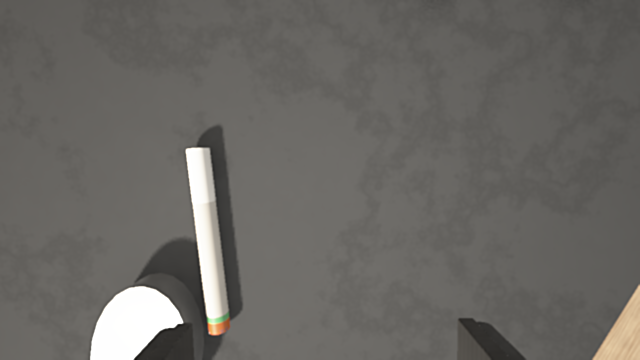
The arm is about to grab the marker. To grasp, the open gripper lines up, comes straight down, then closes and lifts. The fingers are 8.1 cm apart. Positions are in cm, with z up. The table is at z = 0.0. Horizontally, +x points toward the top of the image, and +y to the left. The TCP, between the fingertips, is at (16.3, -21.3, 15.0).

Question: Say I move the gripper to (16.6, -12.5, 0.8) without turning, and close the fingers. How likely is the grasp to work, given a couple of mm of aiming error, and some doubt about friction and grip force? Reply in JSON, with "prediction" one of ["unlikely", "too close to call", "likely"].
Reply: {"prediction": "too close to call"}

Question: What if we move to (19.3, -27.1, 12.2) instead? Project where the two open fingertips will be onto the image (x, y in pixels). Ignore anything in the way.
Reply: (368, 225) and (577, 221)
